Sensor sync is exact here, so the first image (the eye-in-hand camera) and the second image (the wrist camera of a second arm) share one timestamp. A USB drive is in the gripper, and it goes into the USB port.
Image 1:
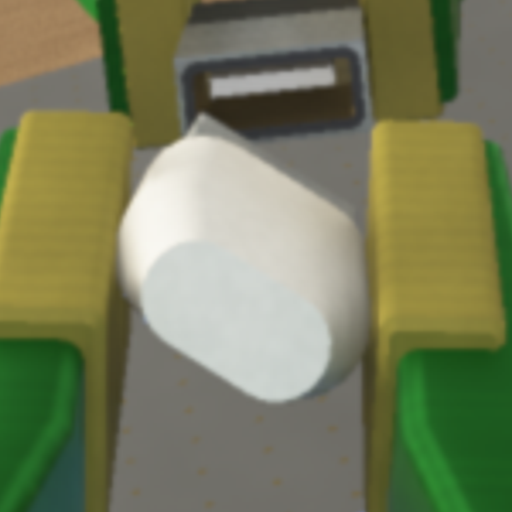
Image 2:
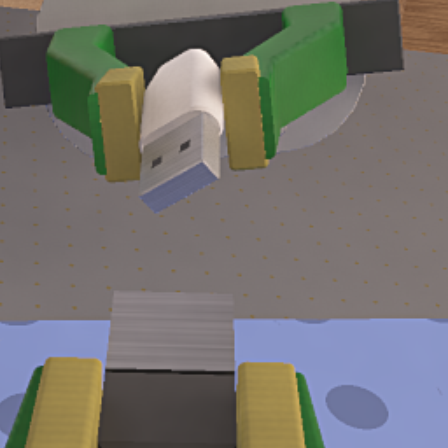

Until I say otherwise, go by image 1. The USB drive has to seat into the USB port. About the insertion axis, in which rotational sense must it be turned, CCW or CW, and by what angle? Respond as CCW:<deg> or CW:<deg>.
CCW:38

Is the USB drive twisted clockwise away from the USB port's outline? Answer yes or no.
Yes

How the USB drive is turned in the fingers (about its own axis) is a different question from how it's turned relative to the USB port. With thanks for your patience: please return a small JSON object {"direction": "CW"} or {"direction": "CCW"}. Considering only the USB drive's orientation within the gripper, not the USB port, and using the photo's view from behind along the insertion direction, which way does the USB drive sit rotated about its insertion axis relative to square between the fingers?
{"direction": "CW"}

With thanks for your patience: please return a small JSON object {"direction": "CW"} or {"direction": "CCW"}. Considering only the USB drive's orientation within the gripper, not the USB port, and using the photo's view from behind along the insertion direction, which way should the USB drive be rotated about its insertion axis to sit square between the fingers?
{"direction": "CCW"}

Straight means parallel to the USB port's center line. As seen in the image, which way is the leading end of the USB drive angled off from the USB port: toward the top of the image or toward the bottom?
bottom

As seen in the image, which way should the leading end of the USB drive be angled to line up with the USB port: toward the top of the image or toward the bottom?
top

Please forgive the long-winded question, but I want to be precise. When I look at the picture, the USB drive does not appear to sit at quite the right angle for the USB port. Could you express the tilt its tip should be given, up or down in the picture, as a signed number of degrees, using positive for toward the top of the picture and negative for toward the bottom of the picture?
+4°
